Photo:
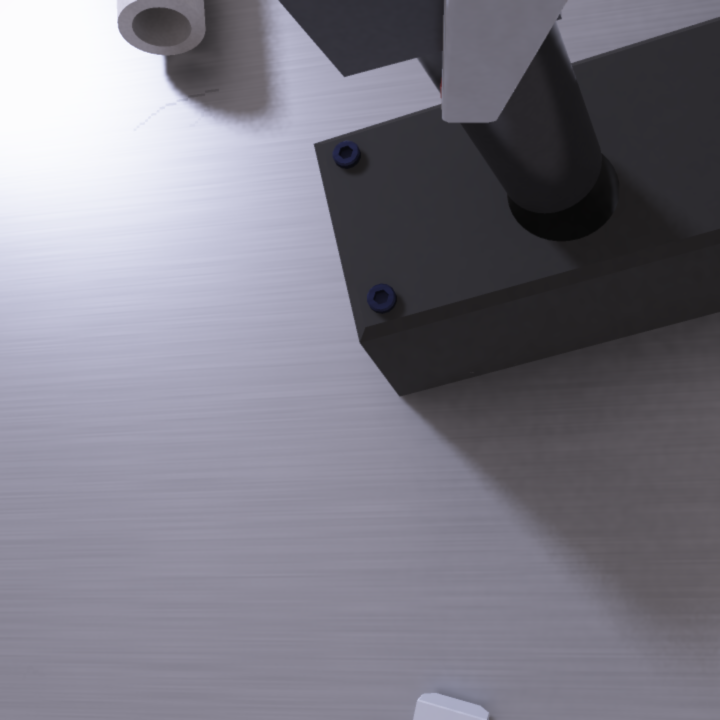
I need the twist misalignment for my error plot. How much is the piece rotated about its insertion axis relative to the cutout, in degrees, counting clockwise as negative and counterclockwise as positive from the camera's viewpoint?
-13°

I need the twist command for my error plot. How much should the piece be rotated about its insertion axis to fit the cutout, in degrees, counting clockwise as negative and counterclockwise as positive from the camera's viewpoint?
13°

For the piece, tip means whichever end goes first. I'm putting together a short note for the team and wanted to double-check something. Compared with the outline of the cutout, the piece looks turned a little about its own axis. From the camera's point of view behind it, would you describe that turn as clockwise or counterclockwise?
Clockwise

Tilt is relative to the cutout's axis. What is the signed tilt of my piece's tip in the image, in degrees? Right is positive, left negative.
13°

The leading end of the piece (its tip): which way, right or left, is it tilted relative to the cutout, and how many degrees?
Right, 13°

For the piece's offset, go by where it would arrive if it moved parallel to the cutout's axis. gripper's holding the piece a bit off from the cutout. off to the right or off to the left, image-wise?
to the left

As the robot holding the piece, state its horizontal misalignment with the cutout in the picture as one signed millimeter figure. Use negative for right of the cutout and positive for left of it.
+2.0 mm

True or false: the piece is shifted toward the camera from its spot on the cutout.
False

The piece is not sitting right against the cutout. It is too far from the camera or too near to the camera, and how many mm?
Too far from the camera, by 1.5 mm.

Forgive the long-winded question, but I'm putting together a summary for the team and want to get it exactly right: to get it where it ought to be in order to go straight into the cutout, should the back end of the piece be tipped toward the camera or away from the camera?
Away
